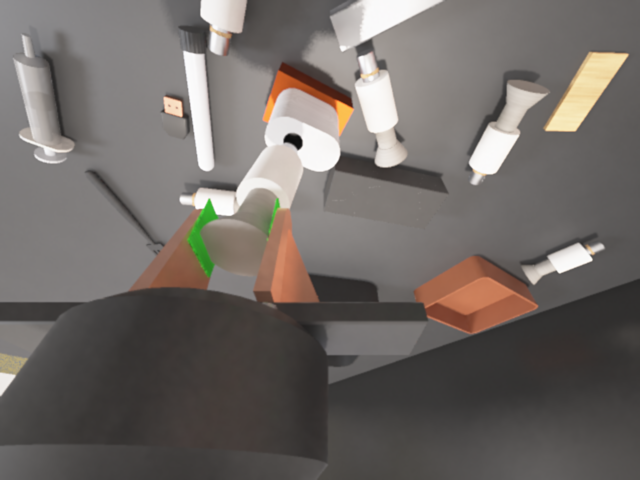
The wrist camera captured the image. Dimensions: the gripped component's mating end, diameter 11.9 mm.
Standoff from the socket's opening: 12.7 mm
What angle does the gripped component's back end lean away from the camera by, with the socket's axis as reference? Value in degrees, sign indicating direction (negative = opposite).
-3
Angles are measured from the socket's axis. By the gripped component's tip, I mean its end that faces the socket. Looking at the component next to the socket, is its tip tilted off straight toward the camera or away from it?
Its tip is tilted off away from the camera.
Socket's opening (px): (293, 142)
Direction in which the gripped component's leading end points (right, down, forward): [0.10, -0.65, 0.75]
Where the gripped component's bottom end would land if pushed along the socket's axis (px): (290, 142)
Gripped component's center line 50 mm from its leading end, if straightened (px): (275, 211)
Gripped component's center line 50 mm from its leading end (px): (262, 202)
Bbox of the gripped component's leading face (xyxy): [278, 143, 297, 162]
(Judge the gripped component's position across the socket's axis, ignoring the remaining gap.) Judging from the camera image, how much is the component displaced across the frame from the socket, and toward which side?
1.8 mm toward the left
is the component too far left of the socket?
yes
